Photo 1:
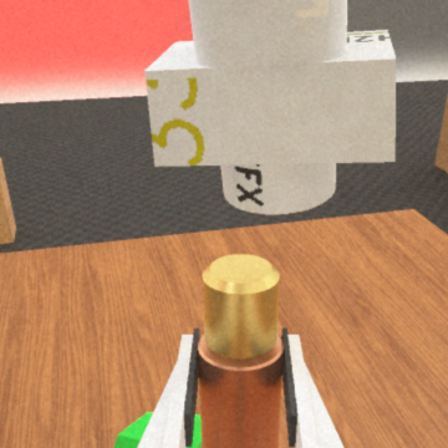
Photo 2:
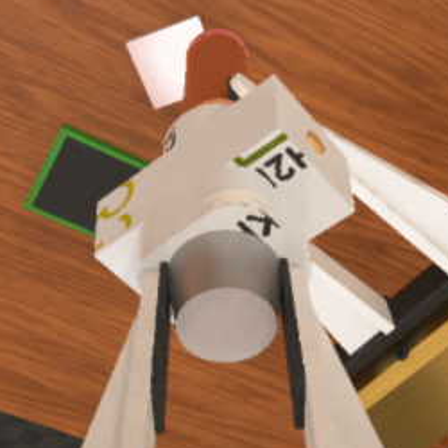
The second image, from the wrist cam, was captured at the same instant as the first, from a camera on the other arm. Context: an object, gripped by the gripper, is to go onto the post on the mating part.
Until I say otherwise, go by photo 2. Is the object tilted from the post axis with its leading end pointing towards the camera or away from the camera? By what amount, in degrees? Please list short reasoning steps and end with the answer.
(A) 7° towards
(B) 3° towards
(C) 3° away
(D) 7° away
Leading end at (219, 152)
50 mm back along its center line: (224, 281)
If it were straight, that would be at (222, 256)
The difference has a component of 25.7 px away from the camera
At about 4.16 px/mm, that's 25.7 / 4.16 = 6.2 mm
Its back end leans asin(6.2 / 50) = 7° that way, so its leading end points towards the camera
So: A
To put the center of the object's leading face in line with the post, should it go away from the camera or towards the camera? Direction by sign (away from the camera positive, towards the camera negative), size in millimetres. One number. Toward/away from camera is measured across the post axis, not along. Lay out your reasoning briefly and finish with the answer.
Photo 2: leading end at (219, 152), post at (220, 169)
Photo 1: leading end at (279, 189), post at (241, 267)
Let g be the gap along the axis, d the offset away from photo 2's camera, and s the offset to the right in photo 2
s ≈ -0.2 mm
In photo 2 it looks -4.4 mm out along the axis: 0.44 g + 0.9 d = -4.4
In photo 1 it looks 20.4 mm out along the axis: 0.89 g - 0.32 d - 0.33 s = 20.4
Solving: g = 17.9 mm, d = -13.7 mm
So: 13.7
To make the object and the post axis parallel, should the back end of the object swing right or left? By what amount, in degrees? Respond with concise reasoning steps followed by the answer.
Leading end at (219, 152)
50 mm back along its center line: (224, 281)
If it were straight, that would be at (222, 256)
The difference has a component of 1.2 px right
At about 4.93 px/mm, that's 1.2 / 4.93 = 0.2 mm
Its back end leans asin(0.2 / 50) = 0° that way
So: 0°
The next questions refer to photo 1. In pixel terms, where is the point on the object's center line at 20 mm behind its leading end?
(275, 112)
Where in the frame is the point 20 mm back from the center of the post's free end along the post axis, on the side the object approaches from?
(241, 194)
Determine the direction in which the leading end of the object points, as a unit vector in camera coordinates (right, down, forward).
[0.08, 0.82, 0.56]
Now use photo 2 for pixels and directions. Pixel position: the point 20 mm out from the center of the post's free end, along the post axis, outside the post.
(221, 203)
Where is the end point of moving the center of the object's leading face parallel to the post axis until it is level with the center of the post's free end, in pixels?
(218, 124)
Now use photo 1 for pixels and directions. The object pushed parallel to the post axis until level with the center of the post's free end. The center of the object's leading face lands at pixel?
(276, 251)
